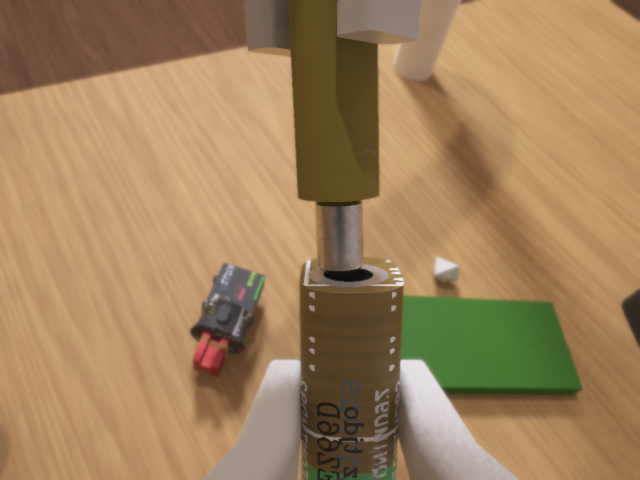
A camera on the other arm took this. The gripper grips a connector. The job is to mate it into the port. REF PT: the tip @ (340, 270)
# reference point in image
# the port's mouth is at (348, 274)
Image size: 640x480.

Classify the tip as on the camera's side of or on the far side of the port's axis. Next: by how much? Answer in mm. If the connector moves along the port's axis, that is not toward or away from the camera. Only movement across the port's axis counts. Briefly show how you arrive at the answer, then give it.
Tip at (340, 270), port at (348, 274)
Gap along the axis ≈ 0.3 mm
Pushed straight in, it lands at (340, 272)
Its miss has a component of 2.2 px away from the camera
Scale that way ≈ 1.6 px/mm
Offset = 2.2 / 1.6 = 1.4 mm
Answer: Far side, 1.4 mm
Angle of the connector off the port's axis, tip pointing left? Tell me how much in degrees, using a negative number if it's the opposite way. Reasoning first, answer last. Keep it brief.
Tip at (340, 270)
30 mm back along its center line: (335, 102)
If it were straight, that would be at (342, 102)
The difference has a component of 6.3 px left
At about 5.87 px/mm, that's 6.3 / 5.87 = 1.1 mm
Its rear end leans asin(1.1 / 30) = 2° that way, so its tip points right
Answer: -2
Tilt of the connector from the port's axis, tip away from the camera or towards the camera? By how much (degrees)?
0 deg
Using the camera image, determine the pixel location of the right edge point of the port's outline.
(373, 274)
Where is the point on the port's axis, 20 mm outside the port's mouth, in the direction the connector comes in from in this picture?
(349, 163)
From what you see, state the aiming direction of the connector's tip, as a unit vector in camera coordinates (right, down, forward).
[0.04, 0.97, 0.23]
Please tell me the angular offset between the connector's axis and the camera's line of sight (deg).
73 deg
